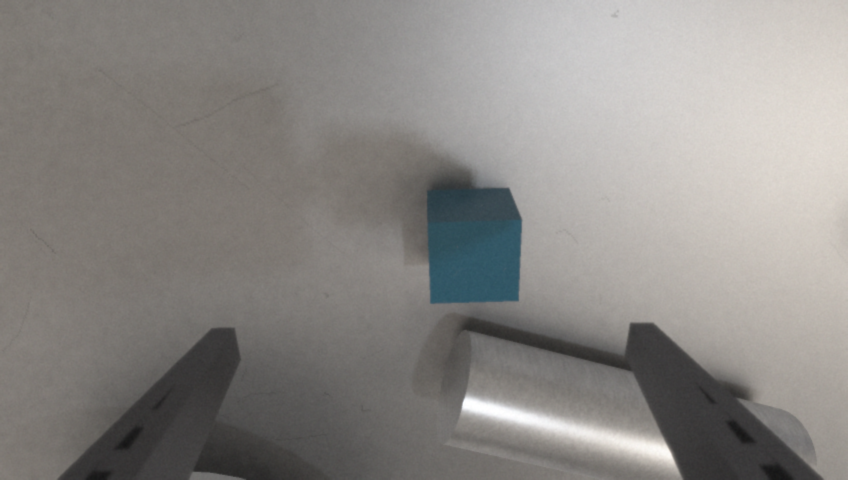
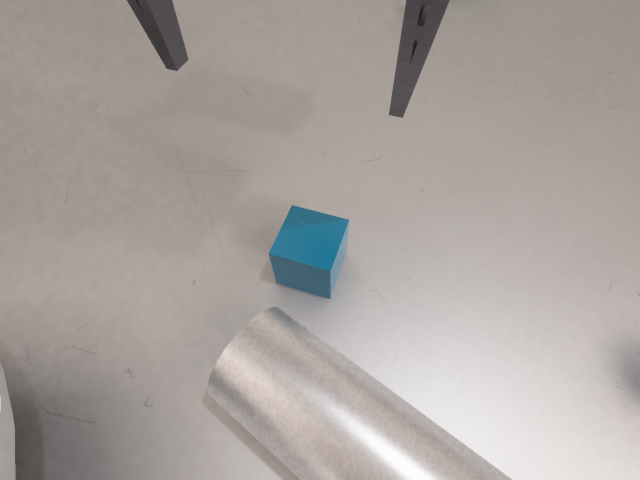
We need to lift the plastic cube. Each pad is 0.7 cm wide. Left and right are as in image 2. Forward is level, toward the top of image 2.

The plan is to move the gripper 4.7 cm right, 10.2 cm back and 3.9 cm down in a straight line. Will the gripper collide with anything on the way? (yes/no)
no
